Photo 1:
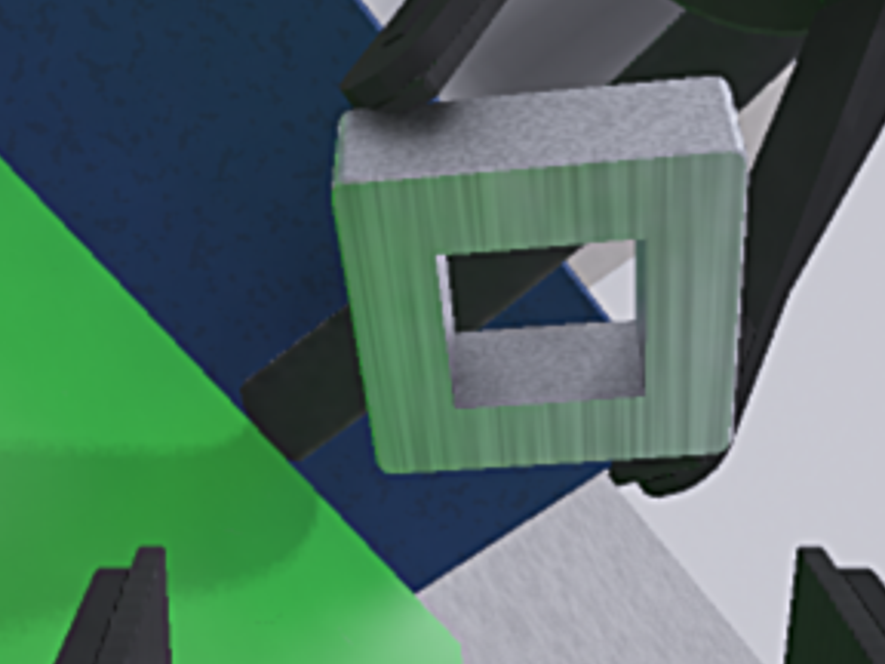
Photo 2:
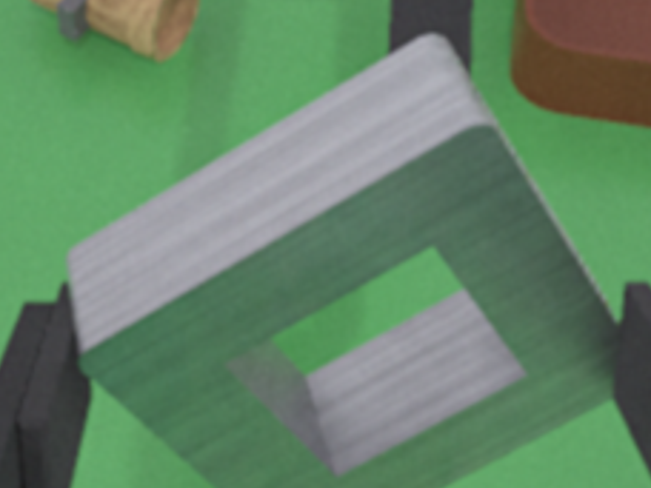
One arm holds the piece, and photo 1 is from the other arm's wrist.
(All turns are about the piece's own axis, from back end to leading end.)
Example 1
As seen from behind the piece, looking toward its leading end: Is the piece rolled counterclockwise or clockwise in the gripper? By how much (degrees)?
counterclockwise, 31°
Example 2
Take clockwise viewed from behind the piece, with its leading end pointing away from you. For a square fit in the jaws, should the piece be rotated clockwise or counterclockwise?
clockwise
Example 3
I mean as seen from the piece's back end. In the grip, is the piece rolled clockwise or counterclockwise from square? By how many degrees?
counterclockwise, 31°
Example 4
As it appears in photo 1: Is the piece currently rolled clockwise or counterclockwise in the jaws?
clockwise
